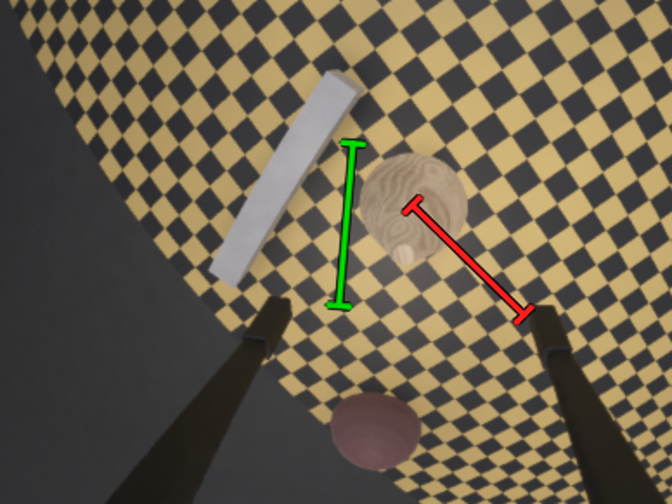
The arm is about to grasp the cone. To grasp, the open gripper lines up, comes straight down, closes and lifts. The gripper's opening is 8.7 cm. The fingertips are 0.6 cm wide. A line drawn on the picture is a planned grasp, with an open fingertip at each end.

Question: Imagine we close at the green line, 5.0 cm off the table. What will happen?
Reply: The fingers miss it, and close on air.
